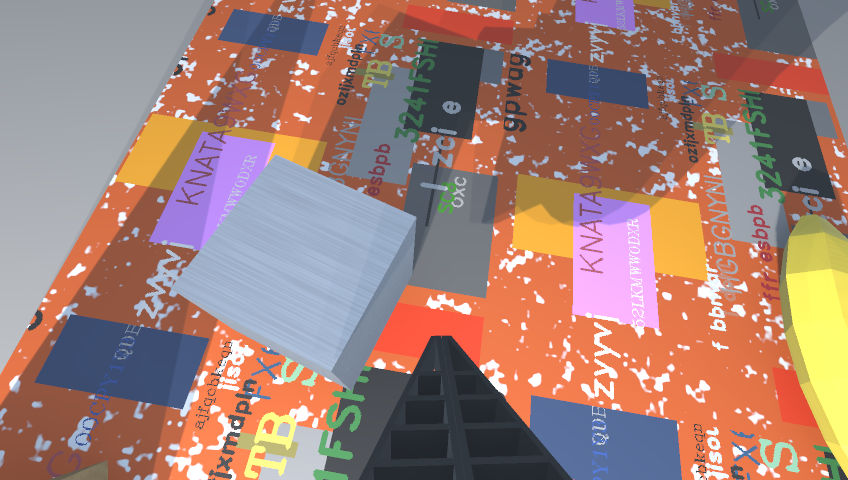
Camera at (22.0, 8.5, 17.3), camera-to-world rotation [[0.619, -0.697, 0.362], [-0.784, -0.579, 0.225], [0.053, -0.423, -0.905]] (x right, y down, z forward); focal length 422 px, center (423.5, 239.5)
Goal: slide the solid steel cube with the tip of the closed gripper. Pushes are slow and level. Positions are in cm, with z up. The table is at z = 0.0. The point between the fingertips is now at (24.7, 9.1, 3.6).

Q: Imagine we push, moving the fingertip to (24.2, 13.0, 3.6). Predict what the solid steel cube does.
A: It slides along with almost no turn.

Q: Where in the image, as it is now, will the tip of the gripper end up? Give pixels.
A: (338, 288)

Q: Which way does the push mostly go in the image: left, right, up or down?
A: left

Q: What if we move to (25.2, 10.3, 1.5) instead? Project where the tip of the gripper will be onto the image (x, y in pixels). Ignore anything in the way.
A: (418, 329)

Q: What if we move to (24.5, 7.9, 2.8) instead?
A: (461, 383)

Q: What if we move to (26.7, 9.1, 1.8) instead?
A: (468, 317)
